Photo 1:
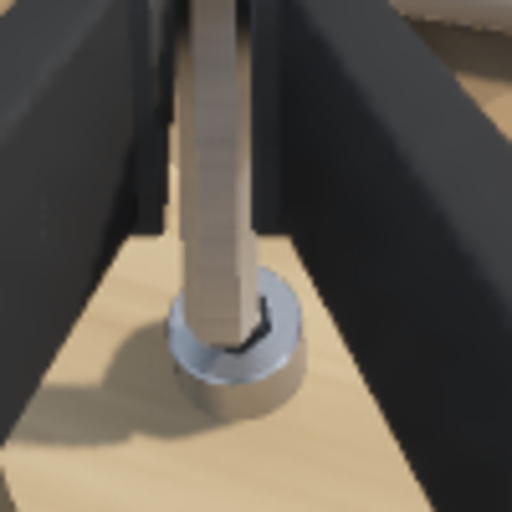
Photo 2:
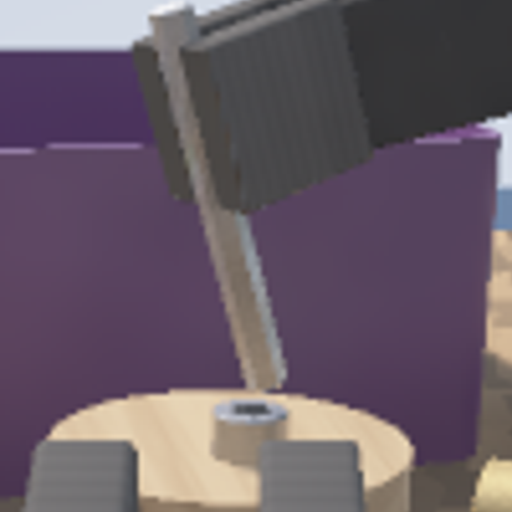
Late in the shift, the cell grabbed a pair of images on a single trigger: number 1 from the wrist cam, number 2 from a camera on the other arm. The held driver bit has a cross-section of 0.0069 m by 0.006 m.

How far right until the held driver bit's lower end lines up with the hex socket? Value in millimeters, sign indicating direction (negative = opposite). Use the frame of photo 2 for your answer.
-2.6

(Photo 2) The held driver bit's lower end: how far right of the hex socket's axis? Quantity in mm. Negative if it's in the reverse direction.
2.6

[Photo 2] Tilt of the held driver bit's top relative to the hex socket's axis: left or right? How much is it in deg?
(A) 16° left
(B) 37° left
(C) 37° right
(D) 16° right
A

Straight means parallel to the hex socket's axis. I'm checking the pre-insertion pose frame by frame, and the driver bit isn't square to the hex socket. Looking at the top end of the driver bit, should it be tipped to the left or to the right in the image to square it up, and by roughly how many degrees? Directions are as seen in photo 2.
To the right, about 16°

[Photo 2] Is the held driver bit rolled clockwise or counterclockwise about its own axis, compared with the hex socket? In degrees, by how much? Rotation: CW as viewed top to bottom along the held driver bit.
21° counterclockwise

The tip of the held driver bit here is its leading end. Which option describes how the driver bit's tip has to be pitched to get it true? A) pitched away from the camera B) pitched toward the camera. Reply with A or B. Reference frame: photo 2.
B

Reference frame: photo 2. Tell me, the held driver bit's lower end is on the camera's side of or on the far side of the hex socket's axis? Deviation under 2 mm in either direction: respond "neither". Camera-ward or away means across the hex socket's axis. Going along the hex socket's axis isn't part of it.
neither
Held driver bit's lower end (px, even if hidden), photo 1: (221, 324)
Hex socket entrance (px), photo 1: (234, 320)
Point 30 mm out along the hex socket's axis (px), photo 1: (202, 144)
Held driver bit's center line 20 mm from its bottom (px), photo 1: (218, 157)
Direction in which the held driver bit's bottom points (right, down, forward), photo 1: [0.00, 0.82, 0.57]
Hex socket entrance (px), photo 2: (251, 409)
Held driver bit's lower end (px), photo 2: (267, 384)
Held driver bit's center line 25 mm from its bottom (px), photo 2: (230, 241)
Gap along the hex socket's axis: 4.2 mm
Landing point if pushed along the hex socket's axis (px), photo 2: (267, 408)
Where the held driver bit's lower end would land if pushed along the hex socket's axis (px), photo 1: (225, 346)

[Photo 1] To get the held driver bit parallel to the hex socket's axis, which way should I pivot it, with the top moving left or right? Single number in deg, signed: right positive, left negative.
-7

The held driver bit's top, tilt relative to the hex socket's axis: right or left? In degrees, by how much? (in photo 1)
7° right
